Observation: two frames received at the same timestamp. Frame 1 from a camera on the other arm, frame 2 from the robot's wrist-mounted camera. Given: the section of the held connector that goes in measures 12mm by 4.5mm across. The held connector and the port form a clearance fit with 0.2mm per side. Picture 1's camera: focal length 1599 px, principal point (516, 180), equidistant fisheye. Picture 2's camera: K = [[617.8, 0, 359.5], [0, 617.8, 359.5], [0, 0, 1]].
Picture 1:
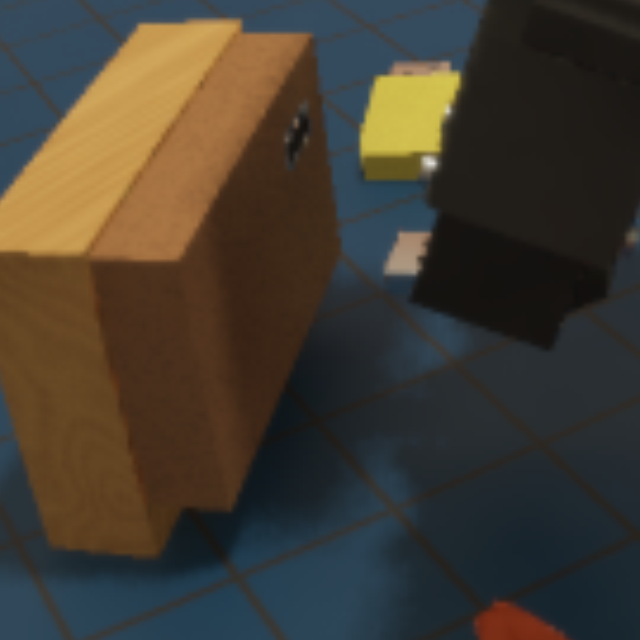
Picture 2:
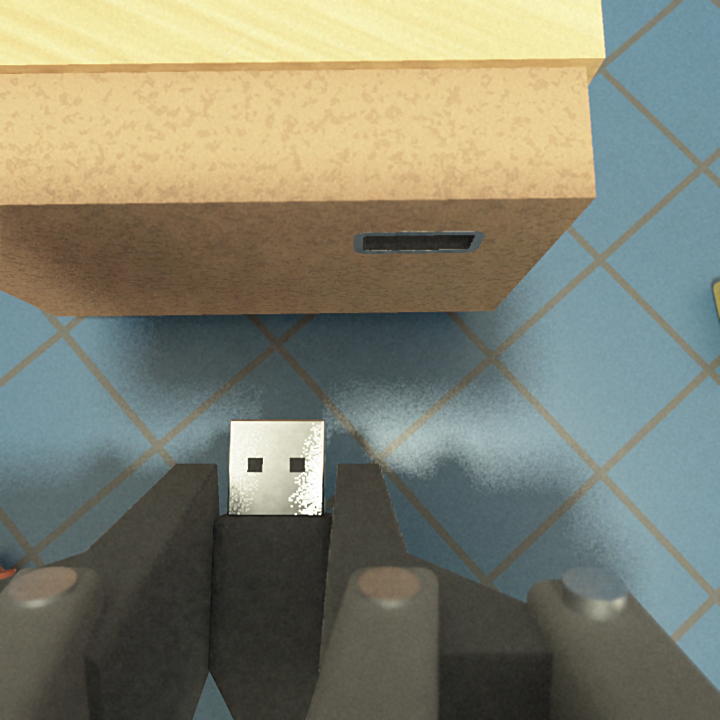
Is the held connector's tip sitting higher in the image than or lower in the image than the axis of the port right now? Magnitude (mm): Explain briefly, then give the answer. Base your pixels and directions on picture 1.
Tip at (393, 261), port at (297, 135)
Gap along the axis ≈ 19.1 mm
Pushed straight in, it lands at (280, 257)
Its miss has a component of 122.3 px toward the bottom of the picture
Scale that way ≈ 5.98 px/mm
Offset = 122.3 / 5.98 = 20.5 mm
=> Lower, 20.5 mm
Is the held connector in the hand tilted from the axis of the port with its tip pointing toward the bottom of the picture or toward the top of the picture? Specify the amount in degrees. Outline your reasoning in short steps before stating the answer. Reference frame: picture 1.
Tip at (393, 261)
30 mm back along its center line: (576, 269)
If it were straight, that would be at (576, 267)
The difference has a component of 1.5 px toward the bottom of the picture
At about 6.29 px/mm, that's 1.5 / 6.29 = 0.2 mm
Its back end leans asin(0.2 / 30) = 0° that way
=> 0°
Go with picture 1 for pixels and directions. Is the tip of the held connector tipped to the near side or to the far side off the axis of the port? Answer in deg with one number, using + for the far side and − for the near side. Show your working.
If it were straight, the held connector would be seen about 77° from end-on
It's seen about 76° from end-on
Its back end leans 77 - 76 = 1° to the near side, so its tip points to the far side
=> +1
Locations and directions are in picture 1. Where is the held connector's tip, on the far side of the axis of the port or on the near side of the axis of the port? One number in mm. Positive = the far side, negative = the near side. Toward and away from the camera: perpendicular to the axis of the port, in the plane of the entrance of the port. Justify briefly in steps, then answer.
Picture 1: tip at (393, 261), port at (297, 135)
Picture 2: tip at (279, 420), port at (417, 242)
Let g be the gap along the axis, d the offset away from picture 1's camera, and s the offset downward in picture 1
s ≈ 20.4 mm
In picture 1 it looks 15.8 mm out along the axis: 0.96 g + 0.29 d - 0.01 s = 15.8
In picture 2 it looks -18.6 mm across the axis (right is positive): 0.8 d - 0.6 s = -18.6
Solving: g = 19.1 mm, d = -8.0 mm
=> -8.0
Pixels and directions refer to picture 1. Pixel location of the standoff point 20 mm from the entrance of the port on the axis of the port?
(412, 137)
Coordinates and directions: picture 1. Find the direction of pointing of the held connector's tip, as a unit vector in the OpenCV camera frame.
[-0.99, -0.03, 0.17]
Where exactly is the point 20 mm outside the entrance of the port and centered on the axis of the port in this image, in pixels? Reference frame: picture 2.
(422, 418)
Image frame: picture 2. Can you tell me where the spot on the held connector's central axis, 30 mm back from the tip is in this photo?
(274, 665)
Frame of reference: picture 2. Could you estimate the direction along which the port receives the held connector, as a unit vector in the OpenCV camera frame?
[-0.01, -0.99, 0.16]
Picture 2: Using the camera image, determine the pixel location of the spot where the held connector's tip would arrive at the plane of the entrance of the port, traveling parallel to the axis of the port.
(280, 278)
